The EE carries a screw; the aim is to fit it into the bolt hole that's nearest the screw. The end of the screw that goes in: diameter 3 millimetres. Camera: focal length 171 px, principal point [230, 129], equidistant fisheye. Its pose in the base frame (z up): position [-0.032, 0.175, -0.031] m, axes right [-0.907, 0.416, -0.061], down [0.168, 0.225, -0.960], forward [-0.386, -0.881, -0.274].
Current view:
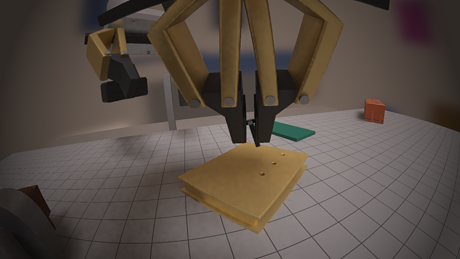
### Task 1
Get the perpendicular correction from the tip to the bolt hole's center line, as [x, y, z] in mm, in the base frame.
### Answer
[-0.6, 3.8, 0.0]
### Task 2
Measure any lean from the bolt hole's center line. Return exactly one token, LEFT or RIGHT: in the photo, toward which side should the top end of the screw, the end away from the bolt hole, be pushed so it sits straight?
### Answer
RIGHT
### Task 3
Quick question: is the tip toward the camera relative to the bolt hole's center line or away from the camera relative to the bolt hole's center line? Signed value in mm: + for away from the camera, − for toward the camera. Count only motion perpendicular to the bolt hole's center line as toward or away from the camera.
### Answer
2.8
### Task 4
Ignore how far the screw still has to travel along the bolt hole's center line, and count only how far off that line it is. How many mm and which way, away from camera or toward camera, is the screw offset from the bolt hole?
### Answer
2.8 mm away from the camera.
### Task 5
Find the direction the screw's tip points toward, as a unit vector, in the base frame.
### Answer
[-0.24, 0.15, -0.96]
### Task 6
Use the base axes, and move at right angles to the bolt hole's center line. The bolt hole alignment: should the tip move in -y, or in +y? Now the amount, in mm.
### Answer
+y, 3.8 mm
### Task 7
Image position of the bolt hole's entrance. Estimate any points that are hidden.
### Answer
[262, 173]
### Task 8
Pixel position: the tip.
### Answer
[258, 146]
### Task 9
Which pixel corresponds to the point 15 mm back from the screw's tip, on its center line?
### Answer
[250, 122]
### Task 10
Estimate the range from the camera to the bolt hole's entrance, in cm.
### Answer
10.8 cm
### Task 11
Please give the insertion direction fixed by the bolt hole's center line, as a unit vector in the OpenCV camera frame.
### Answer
[0.06, 0.96, 0.27]
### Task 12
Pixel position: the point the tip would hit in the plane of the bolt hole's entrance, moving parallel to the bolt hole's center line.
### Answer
[258, 171]
